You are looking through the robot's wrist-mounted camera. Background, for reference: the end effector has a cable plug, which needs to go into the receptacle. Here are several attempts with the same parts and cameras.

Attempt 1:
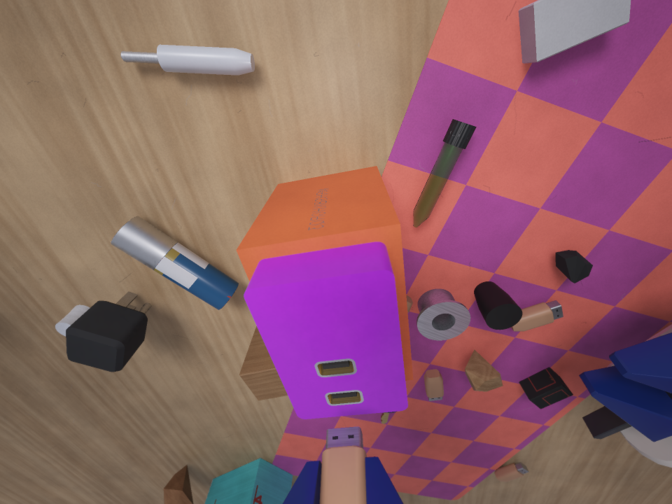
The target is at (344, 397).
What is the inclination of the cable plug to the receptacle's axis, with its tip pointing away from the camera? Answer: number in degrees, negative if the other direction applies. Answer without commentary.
0
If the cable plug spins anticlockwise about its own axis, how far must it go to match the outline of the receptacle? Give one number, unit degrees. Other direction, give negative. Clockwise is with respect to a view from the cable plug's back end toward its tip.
0
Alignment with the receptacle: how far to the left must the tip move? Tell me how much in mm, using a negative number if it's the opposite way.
0
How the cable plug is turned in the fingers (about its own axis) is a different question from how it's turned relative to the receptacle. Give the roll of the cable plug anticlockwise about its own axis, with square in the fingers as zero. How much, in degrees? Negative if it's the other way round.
0
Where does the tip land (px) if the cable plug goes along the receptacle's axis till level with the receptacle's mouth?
(344, 397)
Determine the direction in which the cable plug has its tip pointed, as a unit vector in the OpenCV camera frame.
[0.02, -0.51, 0.86]

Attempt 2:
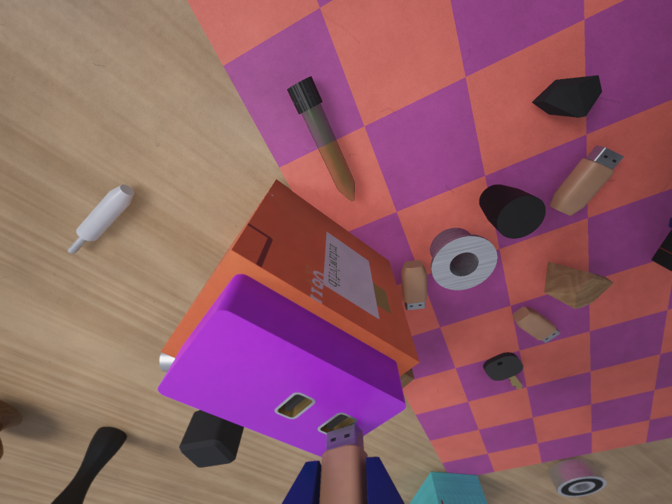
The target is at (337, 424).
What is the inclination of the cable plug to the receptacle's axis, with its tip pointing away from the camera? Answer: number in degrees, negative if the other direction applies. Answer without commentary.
0
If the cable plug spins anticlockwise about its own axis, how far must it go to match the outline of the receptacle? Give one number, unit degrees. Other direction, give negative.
22
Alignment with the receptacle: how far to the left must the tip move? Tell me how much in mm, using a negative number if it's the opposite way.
3
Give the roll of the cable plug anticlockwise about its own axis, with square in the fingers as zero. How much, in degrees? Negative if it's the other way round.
20
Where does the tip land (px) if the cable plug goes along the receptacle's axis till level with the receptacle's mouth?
(344, 428)
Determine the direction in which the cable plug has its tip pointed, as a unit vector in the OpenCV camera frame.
[0.02, -0.51, 0.86]

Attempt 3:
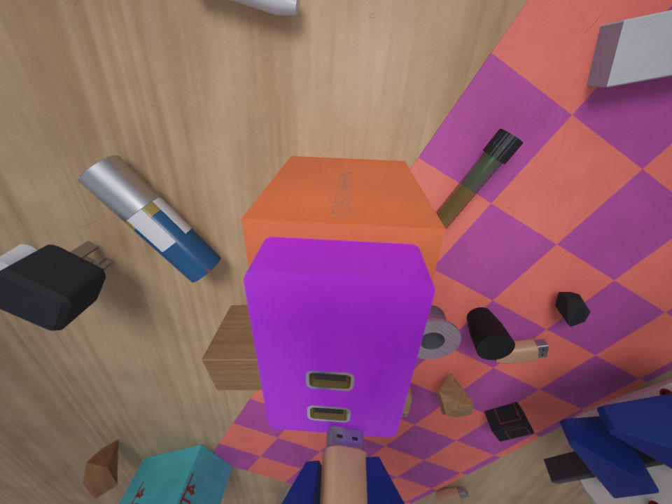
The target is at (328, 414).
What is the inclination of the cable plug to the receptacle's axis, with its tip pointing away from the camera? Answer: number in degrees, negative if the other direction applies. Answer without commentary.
1
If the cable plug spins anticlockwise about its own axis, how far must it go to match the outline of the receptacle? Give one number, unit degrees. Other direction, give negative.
13
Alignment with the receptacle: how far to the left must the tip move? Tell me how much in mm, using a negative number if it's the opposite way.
6
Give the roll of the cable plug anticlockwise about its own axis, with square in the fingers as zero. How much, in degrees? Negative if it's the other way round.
-26
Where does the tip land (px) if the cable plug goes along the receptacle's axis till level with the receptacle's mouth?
(344, 431)
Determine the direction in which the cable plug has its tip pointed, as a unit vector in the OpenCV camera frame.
[0.02, -0.51, 0.86]

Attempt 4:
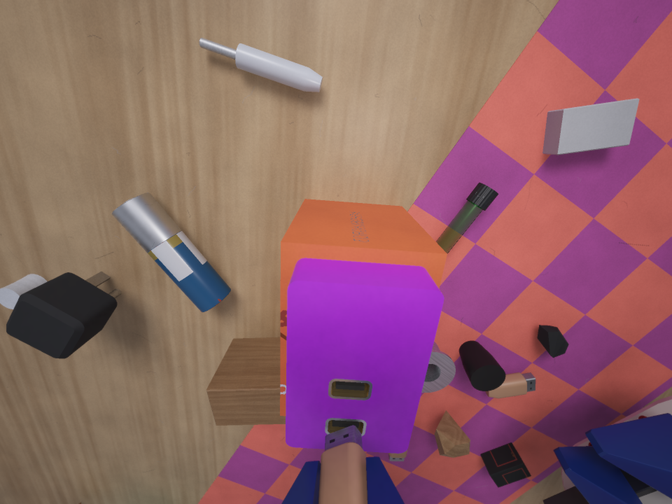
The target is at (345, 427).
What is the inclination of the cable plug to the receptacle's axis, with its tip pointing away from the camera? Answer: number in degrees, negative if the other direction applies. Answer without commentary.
0
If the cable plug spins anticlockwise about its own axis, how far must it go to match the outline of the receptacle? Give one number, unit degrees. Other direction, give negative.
-33
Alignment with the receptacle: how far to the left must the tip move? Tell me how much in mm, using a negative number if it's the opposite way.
-1
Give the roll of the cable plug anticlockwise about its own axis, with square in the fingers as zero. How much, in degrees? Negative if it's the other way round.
18
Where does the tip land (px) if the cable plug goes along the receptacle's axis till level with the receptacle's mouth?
(343, 430)
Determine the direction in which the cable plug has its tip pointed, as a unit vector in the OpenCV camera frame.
[0.01, -0.37, 0.93]

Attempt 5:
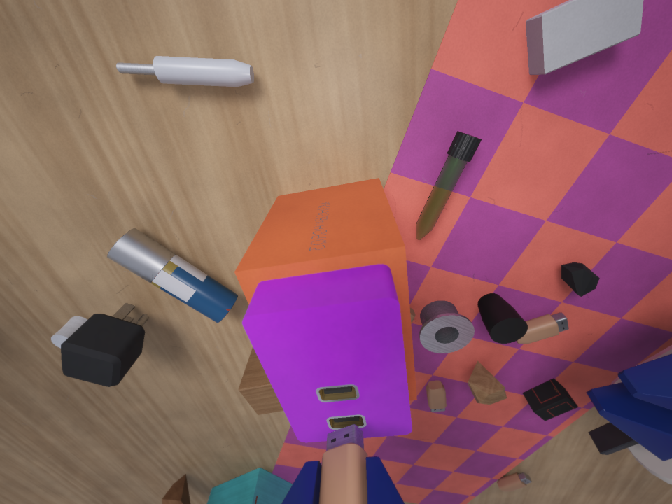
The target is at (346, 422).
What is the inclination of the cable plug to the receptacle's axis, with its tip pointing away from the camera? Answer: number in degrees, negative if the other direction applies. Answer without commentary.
4
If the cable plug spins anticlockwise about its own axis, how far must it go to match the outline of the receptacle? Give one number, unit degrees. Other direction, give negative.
-23
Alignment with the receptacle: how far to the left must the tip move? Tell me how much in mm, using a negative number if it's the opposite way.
-1
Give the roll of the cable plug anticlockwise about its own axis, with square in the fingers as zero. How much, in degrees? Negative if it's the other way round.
23
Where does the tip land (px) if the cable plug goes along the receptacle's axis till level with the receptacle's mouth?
(345, 416)
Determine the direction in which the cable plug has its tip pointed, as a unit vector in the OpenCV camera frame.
[0.04, -0.45, 0.89]

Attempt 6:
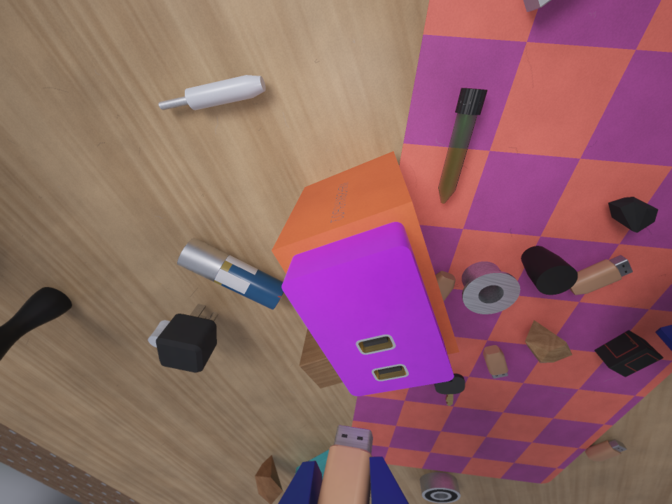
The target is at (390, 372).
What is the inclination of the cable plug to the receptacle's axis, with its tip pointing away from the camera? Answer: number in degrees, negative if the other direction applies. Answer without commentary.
-2
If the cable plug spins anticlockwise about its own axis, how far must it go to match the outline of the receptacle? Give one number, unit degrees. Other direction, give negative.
13
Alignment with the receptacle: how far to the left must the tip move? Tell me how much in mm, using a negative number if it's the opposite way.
-14
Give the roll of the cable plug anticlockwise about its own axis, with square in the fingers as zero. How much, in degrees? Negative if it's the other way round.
0
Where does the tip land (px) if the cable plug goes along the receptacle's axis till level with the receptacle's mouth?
(356, 370)
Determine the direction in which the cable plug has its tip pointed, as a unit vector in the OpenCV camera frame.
[0.22, -0.56, 0.80]

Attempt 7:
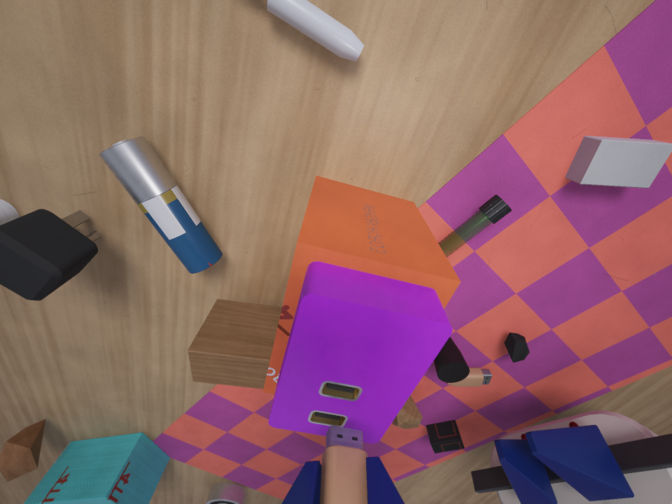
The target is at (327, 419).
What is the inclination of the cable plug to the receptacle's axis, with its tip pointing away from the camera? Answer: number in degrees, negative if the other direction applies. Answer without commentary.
0
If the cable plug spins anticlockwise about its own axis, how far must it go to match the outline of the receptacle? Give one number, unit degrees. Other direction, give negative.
1
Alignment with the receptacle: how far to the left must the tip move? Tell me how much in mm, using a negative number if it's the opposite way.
6
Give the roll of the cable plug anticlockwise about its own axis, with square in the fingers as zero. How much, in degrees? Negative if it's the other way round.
-27
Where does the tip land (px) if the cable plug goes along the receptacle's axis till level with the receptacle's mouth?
(344, 413)
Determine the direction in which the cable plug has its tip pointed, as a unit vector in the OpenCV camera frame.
[0.01, -0.51, 0.86]

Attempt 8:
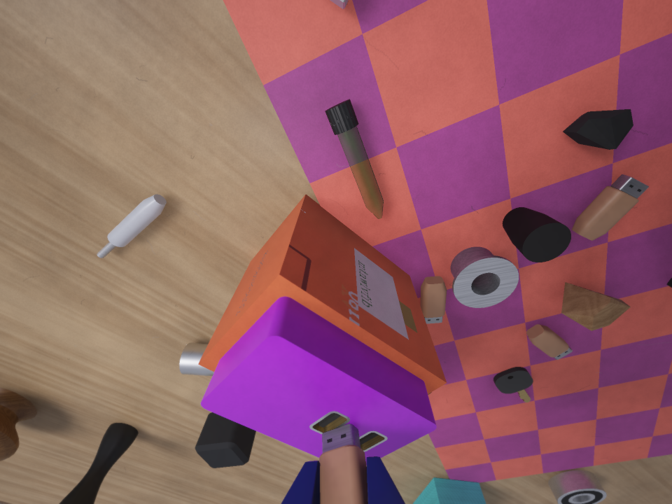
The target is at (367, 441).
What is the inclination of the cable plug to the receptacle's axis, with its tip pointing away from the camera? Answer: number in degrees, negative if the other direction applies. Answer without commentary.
-4
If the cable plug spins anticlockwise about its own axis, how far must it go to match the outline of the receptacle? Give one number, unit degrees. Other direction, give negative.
21
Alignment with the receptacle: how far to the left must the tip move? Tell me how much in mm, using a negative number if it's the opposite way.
-10
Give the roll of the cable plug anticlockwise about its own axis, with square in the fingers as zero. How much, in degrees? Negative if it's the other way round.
18
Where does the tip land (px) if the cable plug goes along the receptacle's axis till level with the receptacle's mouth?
(340, 429)
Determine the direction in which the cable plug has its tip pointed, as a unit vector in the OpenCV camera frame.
[-0.08, -0.57, 0.82]
